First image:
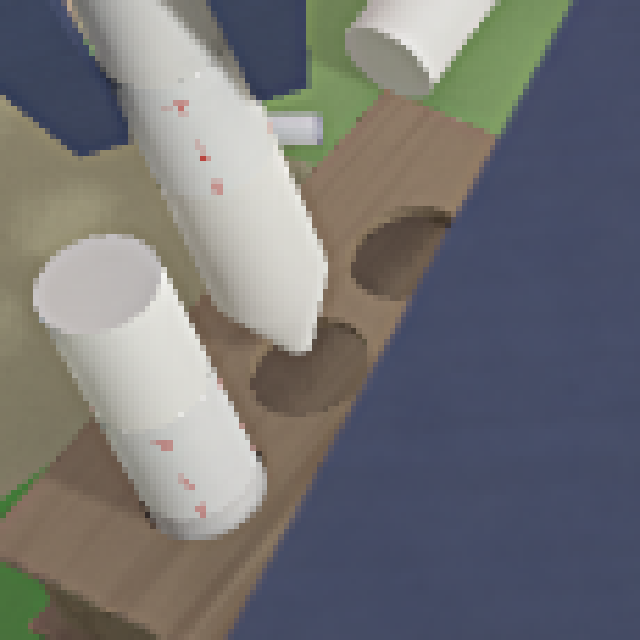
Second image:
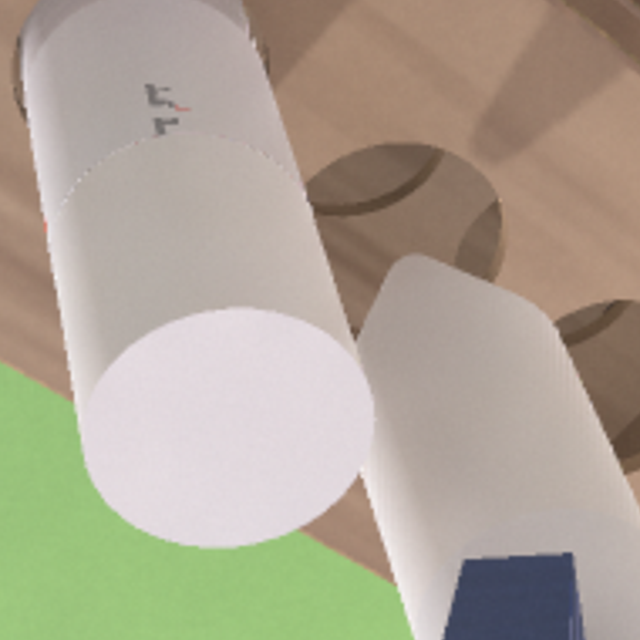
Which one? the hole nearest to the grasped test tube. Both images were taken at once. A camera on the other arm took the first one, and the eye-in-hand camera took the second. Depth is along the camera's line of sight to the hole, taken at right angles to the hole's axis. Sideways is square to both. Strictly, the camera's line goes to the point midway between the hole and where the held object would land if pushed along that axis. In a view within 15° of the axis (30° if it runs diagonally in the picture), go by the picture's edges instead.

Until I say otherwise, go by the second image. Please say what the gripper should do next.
It's lined up and straight, so slide it straight in.
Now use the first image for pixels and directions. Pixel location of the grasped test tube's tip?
(298,342)
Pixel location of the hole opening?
(308,366)
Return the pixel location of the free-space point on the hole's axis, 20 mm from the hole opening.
(252,244)
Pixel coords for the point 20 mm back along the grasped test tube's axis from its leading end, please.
(241,216)
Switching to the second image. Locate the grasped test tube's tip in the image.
(413,278)
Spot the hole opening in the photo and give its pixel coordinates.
(394,245)
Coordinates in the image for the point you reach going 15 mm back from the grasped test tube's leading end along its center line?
(474,431)
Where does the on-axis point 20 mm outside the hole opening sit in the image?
(470,448)
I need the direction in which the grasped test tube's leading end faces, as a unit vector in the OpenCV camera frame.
[-0.32, -0.58, 0.75]
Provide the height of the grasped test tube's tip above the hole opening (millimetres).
3.7
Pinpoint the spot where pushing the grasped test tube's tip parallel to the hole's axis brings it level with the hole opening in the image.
(401,244)
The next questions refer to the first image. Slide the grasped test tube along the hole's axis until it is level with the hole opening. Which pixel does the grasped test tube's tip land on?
(308,364)
